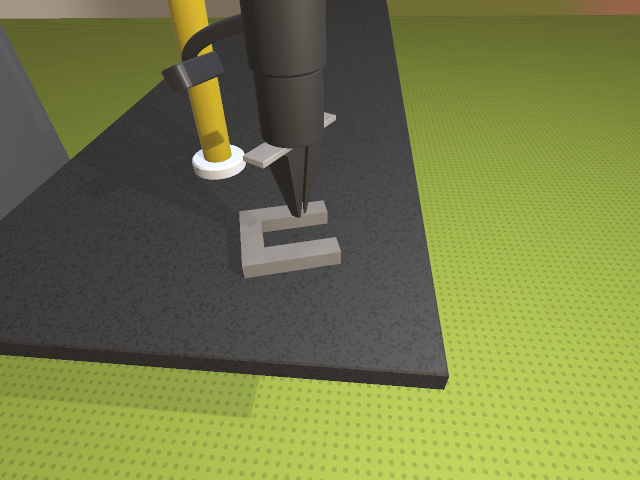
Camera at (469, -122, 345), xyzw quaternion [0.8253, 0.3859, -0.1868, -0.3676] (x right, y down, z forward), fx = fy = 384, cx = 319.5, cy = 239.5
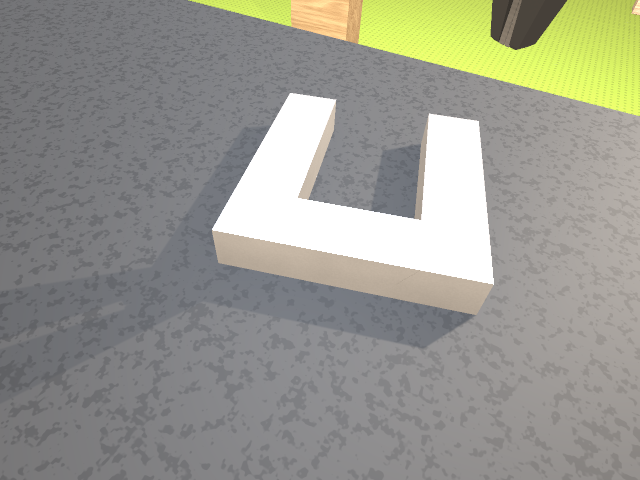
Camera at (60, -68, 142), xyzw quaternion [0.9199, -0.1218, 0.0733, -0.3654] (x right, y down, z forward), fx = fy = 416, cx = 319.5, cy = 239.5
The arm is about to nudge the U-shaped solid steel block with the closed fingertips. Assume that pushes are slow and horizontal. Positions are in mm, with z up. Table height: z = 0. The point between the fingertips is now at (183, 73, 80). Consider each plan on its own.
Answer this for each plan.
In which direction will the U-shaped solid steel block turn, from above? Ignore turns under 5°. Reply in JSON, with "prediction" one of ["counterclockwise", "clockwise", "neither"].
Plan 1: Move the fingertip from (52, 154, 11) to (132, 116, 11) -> {"prediction": "clockwise"}
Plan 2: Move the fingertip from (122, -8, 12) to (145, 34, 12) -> {"prediction": "counterclockwise"}
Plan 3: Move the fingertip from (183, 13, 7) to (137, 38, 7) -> {"prediction": "clockwise"}
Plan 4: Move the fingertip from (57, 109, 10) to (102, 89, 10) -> {"prediction": "neither"}
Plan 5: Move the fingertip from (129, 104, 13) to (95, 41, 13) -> {"prediction": "counterclockwise"}
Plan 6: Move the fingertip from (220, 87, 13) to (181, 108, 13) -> {"prediction": "counterclockwise"}
